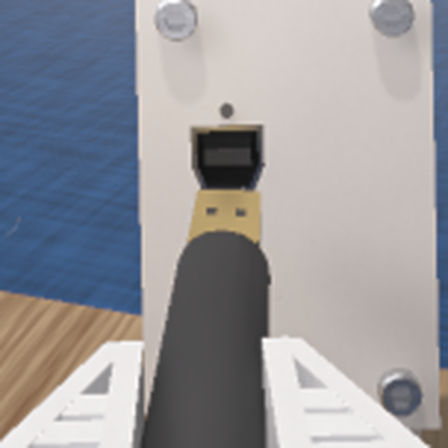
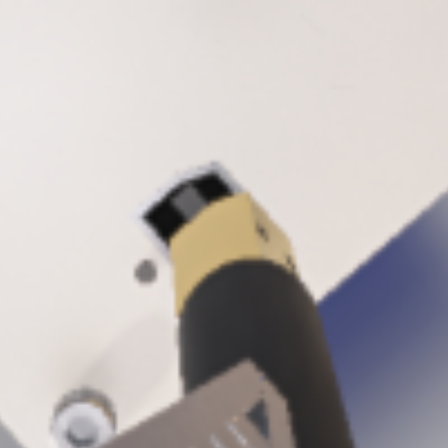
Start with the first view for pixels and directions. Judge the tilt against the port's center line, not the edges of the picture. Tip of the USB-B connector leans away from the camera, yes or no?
No
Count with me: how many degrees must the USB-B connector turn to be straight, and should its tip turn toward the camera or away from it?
2 degrees, away from the camera.
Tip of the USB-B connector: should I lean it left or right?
Left.
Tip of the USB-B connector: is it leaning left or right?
Right.
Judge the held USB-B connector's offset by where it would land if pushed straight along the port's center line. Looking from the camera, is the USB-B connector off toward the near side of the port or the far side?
Far side
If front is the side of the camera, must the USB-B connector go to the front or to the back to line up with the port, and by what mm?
To the front, 3.6 mm.
